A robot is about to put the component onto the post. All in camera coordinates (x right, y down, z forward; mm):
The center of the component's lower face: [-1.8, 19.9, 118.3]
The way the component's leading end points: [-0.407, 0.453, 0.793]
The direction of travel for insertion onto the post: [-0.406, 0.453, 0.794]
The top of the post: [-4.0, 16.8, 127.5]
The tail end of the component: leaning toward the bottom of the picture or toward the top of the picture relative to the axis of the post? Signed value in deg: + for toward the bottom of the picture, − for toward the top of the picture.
0

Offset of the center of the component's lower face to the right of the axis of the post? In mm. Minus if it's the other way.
-0.6

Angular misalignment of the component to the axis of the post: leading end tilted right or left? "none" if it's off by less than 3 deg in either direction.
none

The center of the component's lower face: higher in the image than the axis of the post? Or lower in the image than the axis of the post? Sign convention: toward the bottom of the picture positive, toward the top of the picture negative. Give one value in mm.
+7.3
